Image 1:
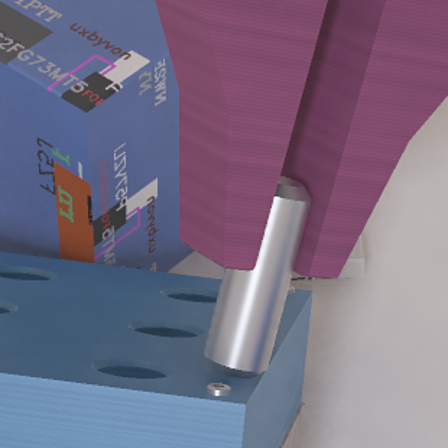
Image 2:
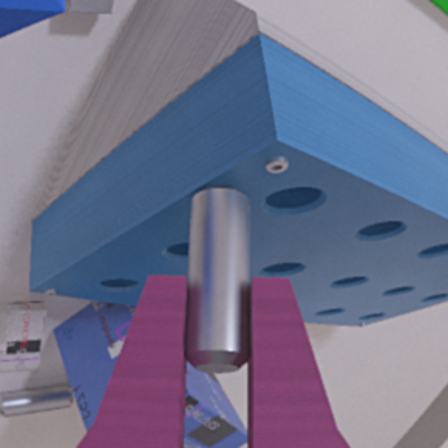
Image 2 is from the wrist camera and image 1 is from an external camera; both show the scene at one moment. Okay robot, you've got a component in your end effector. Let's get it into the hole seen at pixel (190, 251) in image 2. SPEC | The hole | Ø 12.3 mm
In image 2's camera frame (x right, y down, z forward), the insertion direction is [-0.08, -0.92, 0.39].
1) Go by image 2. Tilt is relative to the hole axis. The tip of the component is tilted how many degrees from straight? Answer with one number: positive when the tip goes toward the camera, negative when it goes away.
-6°
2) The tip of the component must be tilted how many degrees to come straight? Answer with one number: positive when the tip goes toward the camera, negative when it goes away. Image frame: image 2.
+6°
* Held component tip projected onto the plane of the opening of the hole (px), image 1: (232, 374)
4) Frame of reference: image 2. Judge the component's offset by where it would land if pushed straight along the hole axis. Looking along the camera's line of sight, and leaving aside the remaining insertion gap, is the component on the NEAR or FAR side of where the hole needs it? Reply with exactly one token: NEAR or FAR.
NEAR
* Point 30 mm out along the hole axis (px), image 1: (180, 170)
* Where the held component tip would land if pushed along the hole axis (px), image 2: (220, 192)
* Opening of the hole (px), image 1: (166, 328)
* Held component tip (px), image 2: (220, 195)
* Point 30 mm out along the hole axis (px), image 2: (198, 366)
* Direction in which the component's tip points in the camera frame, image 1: [-0.25, 0.92, 0.30]
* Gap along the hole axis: 0.7 mm
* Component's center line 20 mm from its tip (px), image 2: (218, 289)
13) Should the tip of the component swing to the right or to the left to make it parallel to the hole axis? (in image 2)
Left
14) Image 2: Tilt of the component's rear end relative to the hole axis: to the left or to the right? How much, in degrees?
6° left
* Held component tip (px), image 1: (232, 370)
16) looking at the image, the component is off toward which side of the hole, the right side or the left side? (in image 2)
the right side
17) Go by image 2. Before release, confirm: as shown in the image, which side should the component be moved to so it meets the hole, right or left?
Left
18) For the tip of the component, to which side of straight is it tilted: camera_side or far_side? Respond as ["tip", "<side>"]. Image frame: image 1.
["tip", "far_side"]
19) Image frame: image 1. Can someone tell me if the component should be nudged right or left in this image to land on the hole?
It should be nudged left.
